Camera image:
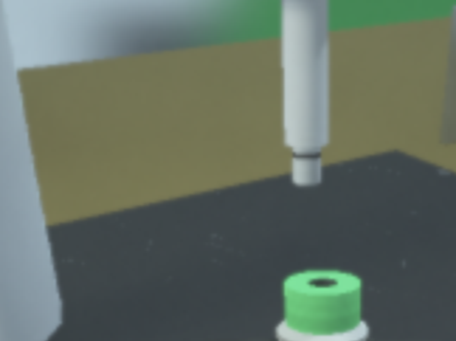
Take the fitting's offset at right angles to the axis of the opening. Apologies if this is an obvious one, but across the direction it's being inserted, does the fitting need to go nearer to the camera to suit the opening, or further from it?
further
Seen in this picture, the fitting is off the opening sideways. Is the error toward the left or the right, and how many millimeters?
Toward the left, 2.8 mm
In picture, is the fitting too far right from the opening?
No
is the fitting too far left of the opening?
yes
